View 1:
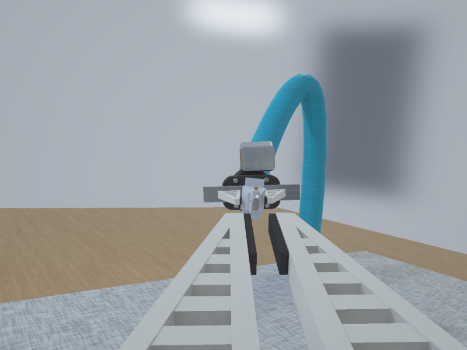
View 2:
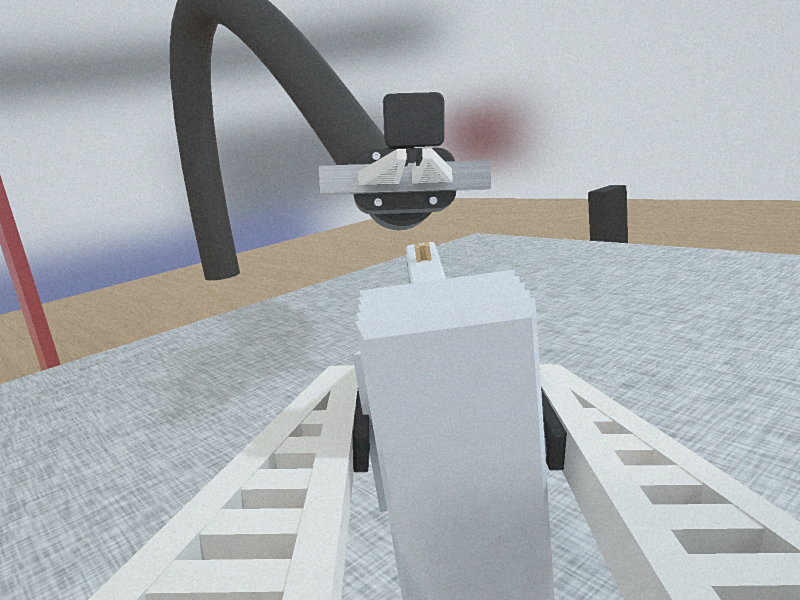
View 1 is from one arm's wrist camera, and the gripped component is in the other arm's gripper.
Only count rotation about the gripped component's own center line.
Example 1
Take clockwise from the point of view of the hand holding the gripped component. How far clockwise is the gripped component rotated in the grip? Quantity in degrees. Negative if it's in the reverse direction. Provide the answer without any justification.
-8
